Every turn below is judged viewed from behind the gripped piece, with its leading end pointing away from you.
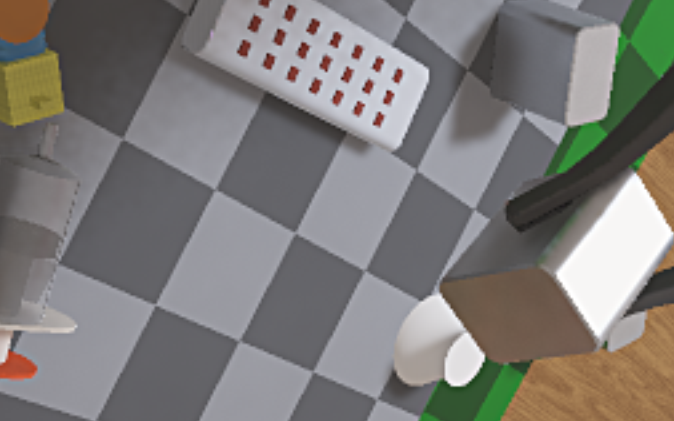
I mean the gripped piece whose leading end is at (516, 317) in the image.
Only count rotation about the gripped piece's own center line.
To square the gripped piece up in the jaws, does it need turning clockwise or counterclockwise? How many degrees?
Counterclockwise, 14°

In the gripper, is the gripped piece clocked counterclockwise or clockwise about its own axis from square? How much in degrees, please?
Clockwise, 14°
